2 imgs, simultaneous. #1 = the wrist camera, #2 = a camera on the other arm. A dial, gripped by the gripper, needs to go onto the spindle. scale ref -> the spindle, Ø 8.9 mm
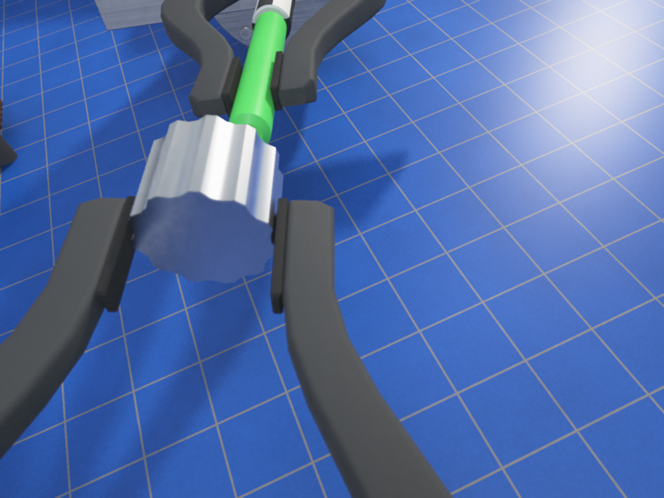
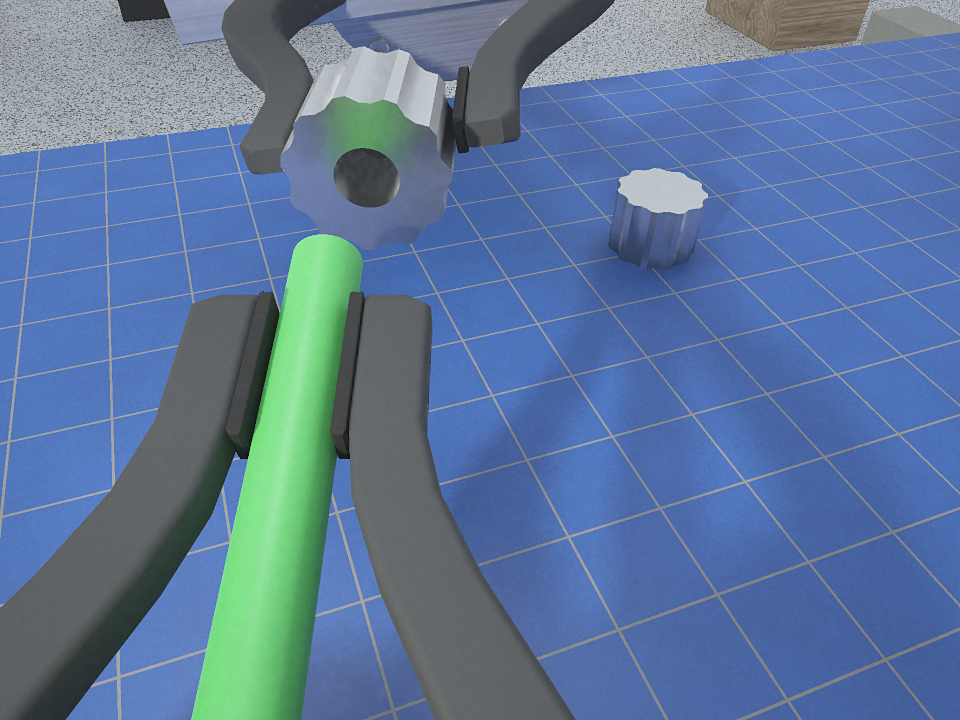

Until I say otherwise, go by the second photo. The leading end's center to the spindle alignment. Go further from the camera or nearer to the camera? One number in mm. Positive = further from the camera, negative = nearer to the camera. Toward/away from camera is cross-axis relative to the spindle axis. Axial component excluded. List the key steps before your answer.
The second photo: leading end at x=366, y=178, spindle at x=329, y=252
The first photo: leading end at x=218, y=168, spindle at x=248, y=136
Let g be the gap along the axis, d the offset away from the second photo's camera, and s the offset to the right in the second photo
s ≈ 3.3 mm
In the second photo it looks 11.0 mm out along the axis: 0.7 g - 0.71 d + 0.02 s = 11.0
In the first photo it looks 6.8 mm out along the axis: 0.52 g + 0.67 d + 0.53 s = 6.8
Solving: g = 13.0 mm, d = -2.6 mm
Final answer: 2.6
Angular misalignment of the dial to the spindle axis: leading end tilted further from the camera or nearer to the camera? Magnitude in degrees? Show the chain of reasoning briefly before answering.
Leading end at x=366, y=178
10 mm back along its center line: x=376, y=145
If it were straight, that would be at x=372, y=135
The difference has a component of 8.4 px further from the camera
At about 5.62 px/mm, that's 8.4 / 5.62 = 1.5 mm
Its rear end leans asin(1.5 / 10) = 9° that way, so its leading end points nearer to the camera
Final answer: nearer, 9°
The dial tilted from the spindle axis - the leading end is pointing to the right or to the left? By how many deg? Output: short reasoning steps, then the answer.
Leading end at x=366, y=178
10 mm back along its center line: x=376, y=145
If it were straight, that would be at x=372, y=135
The difference has a component of 4.9 px to the right
At about 6.88 px/mm, that's 4.9 / 6.88 = 0.7 mm
Its rear end leans asin(0.7 / 10) = 4° that way, so its leading end points to the left
Final answer: left, 4°
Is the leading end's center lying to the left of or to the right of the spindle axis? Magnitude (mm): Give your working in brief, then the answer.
Leading end at x=366, y=178, spindle at x=329, y=252
Gap along the axis ≈ 12.9 mm
Pushed straight on, it lands at x=357, y=242
Its miss has a component of 26.0 px to the right
Scale that way ≈ 7.89 px/mm
Offset = 26.0 / 7.89 = 3.3 mm
Final answer: right, 3.3 mm
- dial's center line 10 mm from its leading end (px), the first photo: x=210, y=208
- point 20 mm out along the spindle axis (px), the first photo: x=236, y=196
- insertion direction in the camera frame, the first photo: [-0.01, -0.68, 0.74]
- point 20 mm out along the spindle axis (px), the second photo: x=346, y=156
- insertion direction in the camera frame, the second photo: [0.00, 0.79, -0.62]
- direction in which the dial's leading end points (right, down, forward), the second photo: [-0.03, 0.67, -0.74]
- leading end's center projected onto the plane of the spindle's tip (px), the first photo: x=227, y=132
